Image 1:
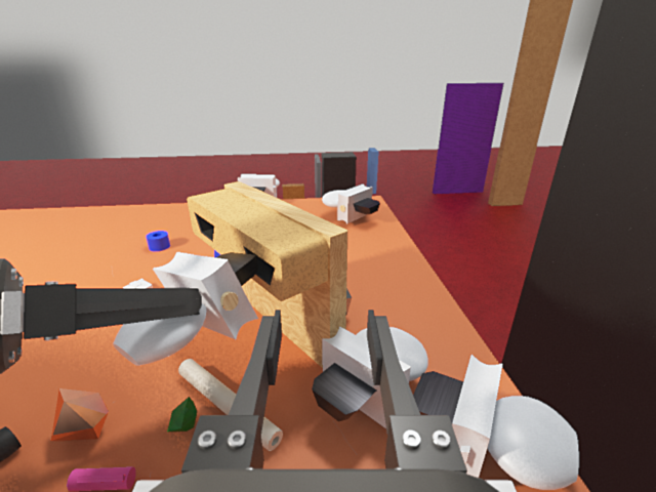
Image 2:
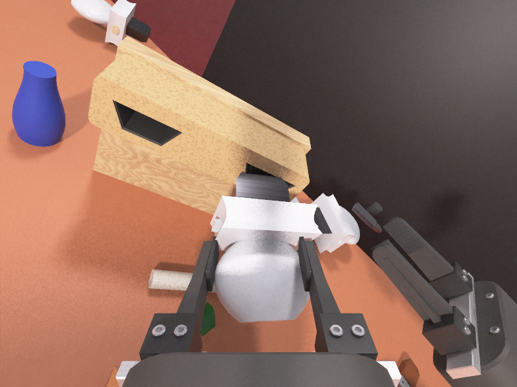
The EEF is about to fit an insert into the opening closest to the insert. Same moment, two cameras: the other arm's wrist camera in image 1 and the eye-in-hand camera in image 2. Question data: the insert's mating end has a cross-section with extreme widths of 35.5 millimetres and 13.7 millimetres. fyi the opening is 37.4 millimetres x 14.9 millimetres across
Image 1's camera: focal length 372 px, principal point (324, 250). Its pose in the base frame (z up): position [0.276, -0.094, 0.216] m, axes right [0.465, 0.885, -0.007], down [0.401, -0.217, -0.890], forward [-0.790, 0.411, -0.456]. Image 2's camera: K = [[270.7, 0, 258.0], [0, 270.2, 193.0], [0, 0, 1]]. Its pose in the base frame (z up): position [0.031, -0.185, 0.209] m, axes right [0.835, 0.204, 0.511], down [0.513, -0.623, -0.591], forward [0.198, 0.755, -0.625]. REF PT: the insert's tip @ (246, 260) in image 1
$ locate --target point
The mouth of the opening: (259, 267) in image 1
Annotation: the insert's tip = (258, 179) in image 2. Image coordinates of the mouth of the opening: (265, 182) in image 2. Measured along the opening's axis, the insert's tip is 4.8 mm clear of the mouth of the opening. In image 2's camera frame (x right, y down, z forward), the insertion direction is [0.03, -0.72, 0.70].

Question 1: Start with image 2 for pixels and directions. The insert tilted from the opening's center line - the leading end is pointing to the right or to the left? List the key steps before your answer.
Leading end at (258, 179)
50 mm back along its center line: (263, 251)
If it were straight, that would be at (256, 241)
The difference has a component of 6.9 px to the right
At about 1.75 px/mm, that's 6.9 / 1.75 = 3.9 mm
Its tail end leans asin(3.9 / 50) = 4° that way, so its leading end points to the left
Final answer: left

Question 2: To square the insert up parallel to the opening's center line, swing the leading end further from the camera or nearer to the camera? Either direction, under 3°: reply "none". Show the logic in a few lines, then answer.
If it were straight, the insert would be seen about 43° from end-on
It's seen about 60° from end-on
Its tail end leans 60 - 43 = 17° further from the camera, so its leading end points nearer to the camera
Final answer: further

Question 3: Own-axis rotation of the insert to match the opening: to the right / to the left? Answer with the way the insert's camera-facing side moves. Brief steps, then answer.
Across its leading end, its midline runs from (239, 176) to (277, 181)
Matched to the opening, that would run from (241, 174) to (275, 183)
So it's rolled about 13° to the left
Final answer: right

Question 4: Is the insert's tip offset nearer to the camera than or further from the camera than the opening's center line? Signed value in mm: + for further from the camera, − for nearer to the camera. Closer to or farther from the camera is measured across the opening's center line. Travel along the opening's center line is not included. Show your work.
Image 2: leading end at (258, 179), opening at (265, 182)
Image 1: leading end at (246, 260), opening at (259, 267)
Let g be the gap along the axis, d the offset away from image 2's camera, and s the offset to the right in image 2
s ≈ -4.5 mm
In image 2 it looks -1.9 mm out along the axis: 0.69 g + 0.73 d + 0.01 s = -1.9
In image 1 it looks -7.2 mm across the axis (down is positive): 1.0 d + 0.03 s = -7.2
Solving: g = 4.8 mm, d = -7.1 mm
Final answer: -7.1
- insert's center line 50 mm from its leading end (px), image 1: (183, 308)
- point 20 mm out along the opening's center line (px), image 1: (231, 277)
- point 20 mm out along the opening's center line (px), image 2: (265, 203)
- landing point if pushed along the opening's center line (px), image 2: (259, 174)
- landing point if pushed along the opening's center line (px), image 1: (253, 258)
